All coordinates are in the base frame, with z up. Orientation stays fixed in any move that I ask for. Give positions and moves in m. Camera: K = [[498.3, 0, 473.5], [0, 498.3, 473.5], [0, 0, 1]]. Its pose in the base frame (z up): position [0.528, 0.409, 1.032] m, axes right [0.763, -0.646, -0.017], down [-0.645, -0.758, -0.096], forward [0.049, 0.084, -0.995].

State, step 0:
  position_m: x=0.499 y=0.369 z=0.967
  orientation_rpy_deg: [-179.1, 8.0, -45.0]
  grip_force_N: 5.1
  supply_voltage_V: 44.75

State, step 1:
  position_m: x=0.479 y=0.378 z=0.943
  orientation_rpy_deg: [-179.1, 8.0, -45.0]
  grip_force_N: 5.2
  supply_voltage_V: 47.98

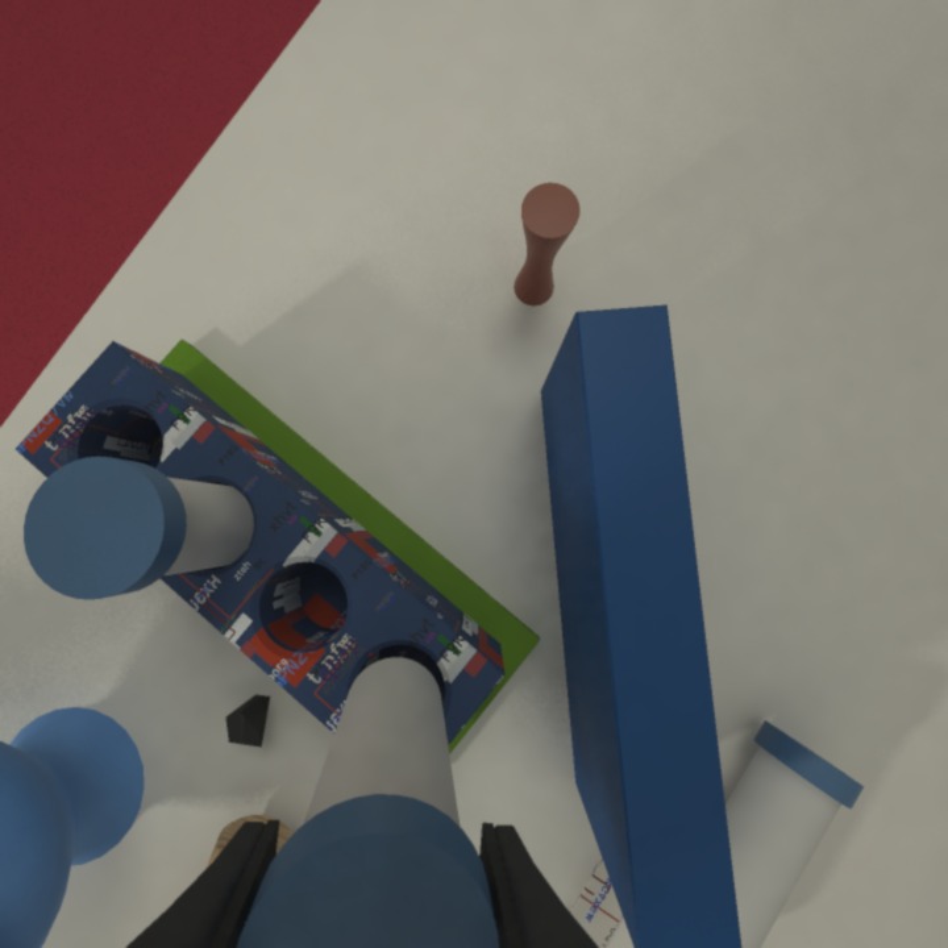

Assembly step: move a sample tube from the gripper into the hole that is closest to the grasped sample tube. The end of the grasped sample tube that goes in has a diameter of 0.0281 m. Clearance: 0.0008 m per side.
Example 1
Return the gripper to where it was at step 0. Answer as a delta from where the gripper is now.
x=0.020 y=-0.009 z=0.024
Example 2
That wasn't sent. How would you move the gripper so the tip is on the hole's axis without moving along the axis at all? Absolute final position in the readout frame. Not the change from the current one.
x=0.479 y=0.378 z=0.943
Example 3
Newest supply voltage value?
47.98 V
